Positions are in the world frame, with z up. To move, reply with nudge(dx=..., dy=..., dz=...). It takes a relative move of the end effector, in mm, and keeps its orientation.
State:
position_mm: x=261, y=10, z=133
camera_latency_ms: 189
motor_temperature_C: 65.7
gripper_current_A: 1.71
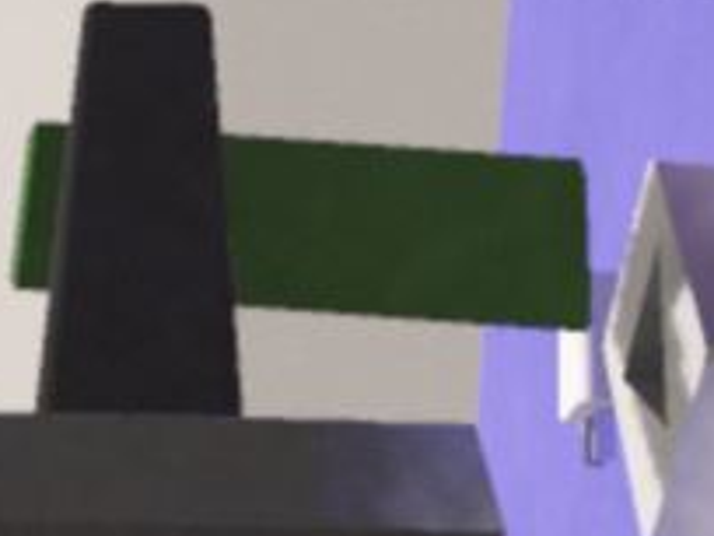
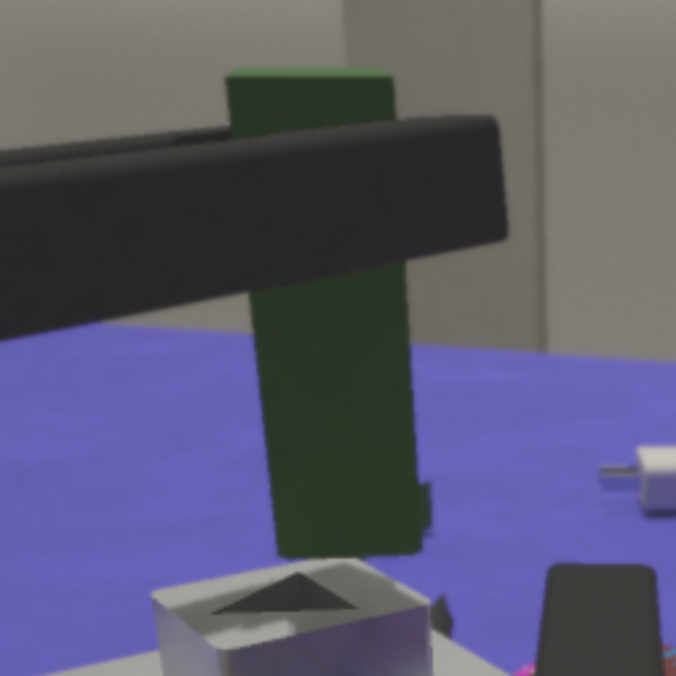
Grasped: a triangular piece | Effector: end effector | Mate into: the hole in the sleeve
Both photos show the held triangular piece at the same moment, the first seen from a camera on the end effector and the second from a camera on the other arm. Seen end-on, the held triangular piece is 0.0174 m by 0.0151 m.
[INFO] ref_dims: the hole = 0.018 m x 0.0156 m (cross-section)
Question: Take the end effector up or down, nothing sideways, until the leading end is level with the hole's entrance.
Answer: nudge(dx=0, dy=0, dz=-6)
